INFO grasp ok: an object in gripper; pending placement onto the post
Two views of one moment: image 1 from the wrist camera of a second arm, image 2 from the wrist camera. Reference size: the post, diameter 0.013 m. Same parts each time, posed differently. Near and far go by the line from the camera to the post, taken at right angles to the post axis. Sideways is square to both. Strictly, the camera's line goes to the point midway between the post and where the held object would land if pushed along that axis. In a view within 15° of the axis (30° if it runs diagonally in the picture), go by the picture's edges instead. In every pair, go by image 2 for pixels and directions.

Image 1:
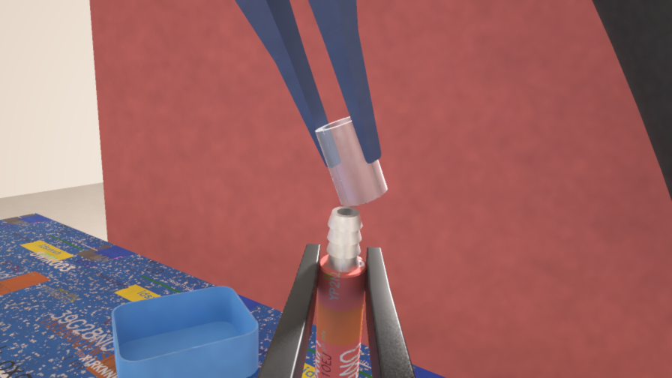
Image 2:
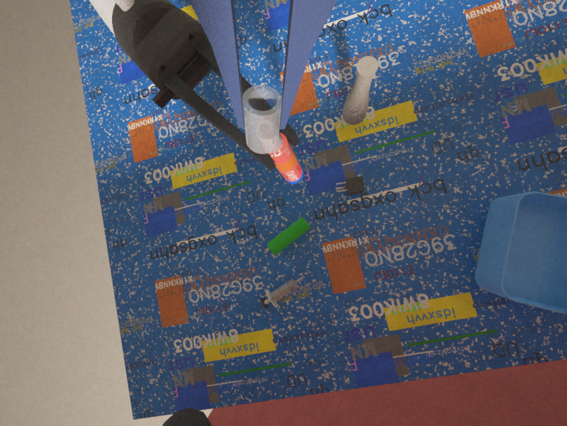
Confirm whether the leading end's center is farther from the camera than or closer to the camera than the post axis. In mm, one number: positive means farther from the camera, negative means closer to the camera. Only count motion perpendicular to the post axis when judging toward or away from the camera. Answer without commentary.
-9

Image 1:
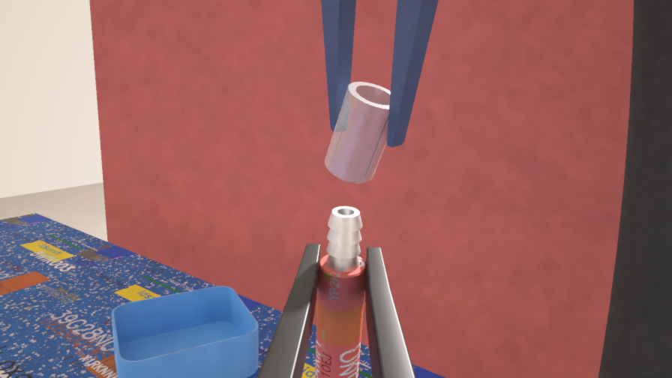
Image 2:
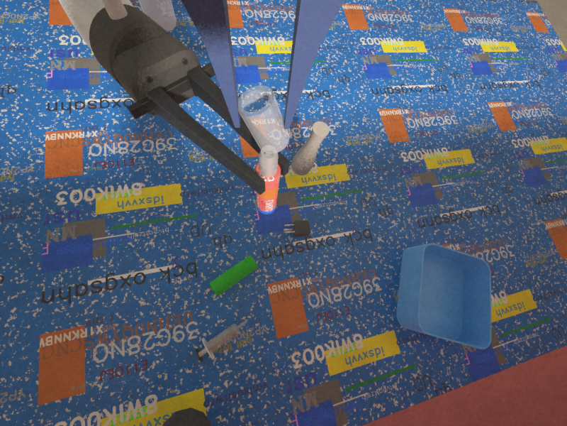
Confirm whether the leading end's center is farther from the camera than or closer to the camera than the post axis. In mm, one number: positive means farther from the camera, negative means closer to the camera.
-3

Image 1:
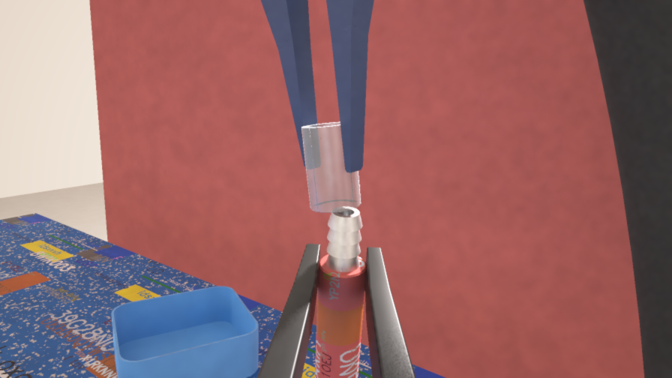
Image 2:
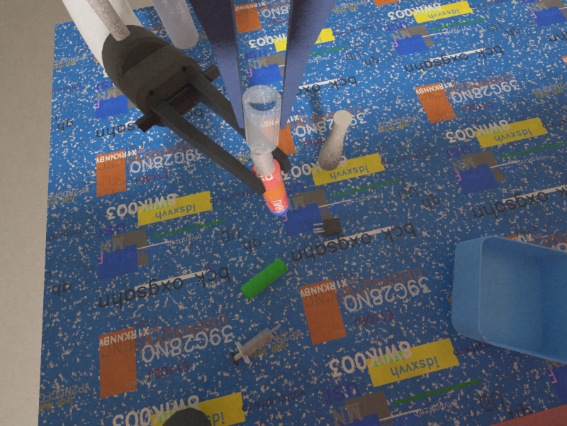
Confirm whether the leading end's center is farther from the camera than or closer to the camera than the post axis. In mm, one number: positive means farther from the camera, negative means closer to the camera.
2
